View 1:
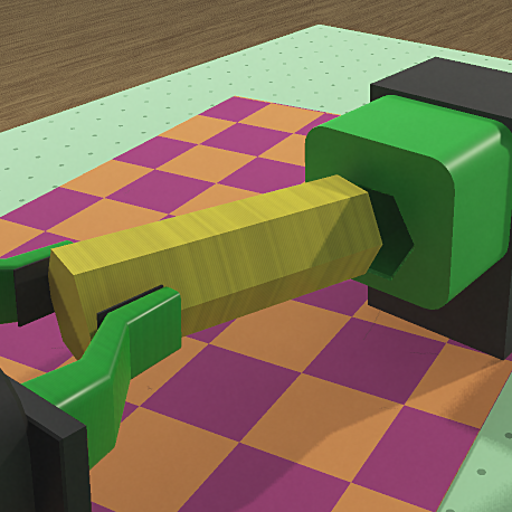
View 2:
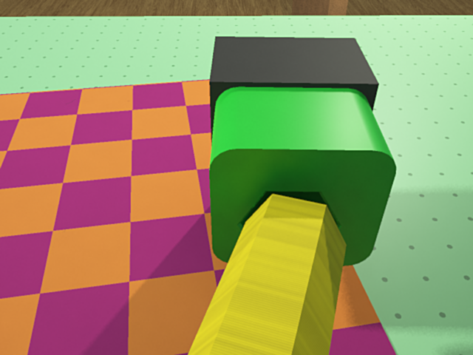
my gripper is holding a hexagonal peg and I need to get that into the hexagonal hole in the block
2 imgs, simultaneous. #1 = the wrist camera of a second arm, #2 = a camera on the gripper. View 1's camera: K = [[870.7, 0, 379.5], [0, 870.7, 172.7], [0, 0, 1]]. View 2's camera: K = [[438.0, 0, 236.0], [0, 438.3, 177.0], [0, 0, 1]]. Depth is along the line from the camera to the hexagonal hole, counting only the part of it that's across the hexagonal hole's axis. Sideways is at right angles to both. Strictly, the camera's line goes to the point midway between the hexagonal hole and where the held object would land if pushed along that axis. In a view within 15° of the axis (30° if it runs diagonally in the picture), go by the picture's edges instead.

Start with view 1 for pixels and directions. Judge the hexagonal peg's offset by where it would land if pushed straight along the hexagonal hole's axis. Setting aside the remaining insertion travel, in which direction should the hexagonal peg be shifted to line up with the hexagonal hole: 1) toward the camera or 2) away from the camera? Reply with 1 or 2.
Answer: 2
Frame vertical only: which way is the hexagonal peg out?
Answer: Toward the top
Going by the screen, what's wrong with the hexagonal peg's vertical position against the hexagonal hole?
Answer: It's high
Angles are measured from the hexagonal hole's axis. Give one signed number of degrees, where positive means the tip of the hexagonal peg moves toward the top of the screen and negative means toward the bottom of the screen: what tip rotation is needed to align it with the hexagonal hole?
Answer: 12
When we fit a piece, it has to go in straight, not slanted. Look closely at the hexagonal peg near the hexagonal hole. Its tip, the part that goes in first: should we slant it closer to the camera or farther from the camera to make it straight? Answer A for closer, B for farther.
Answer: B
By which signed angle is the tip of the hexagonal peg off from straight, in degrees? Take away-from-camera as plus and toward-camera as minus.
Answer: -12°
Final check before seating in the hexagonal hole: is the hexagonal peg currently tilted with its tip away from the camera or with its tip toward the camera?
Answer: It is tilted with its tip 12° toward the camera.
